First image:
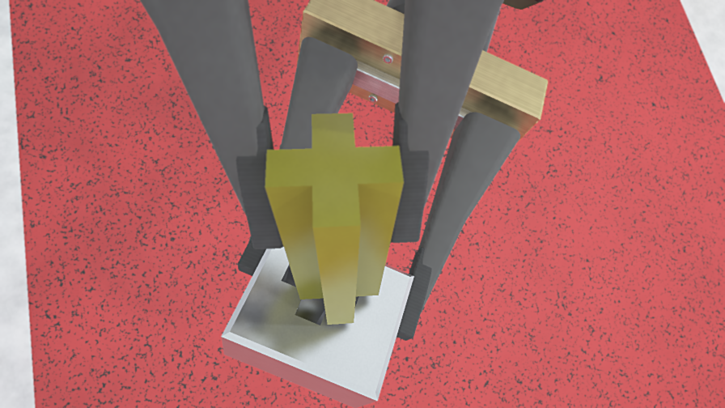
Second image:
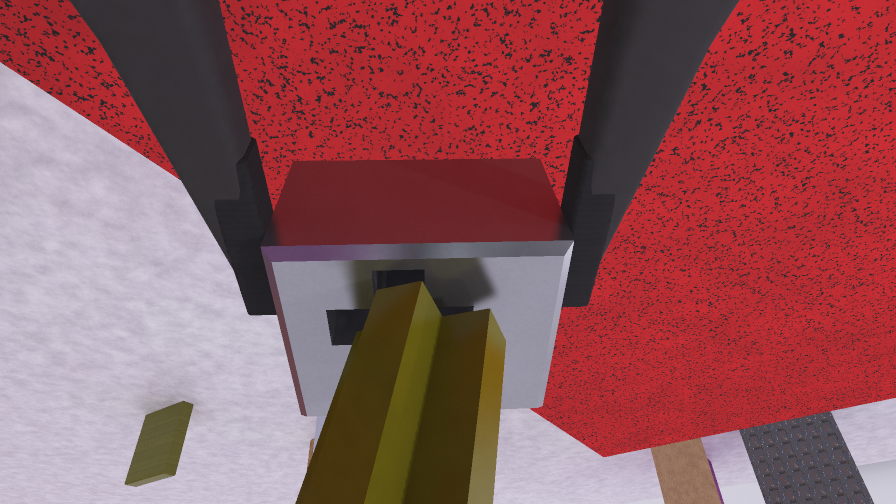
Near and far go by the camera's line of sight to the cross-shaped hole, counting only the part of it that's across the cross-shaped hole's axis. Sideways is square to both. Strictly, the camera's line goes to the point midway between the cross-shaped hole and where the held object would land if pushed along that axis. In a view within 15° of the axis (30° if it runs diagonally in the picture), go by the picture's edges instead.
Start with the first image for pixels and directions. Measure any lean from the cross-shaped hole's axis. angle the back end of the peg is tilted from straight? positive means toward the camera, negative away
+6°
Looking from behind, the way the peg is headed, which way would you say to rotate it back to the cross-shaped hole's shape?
Clockwise.
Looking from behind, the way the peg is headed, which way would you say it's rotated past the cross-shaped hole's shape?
Counterclockwise.
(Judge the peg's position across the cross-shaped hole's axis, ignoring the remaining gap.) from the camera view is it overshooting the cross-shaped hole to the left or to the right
to the right
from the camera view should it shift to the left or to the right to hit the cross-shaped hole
to the left
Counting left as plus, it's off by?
-5.5 mm
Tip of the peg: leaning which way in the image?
Right
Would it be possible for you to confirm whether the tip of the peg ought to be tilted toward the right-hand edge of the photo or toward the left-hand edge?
It ought to be tilted toward the left-hand edge.
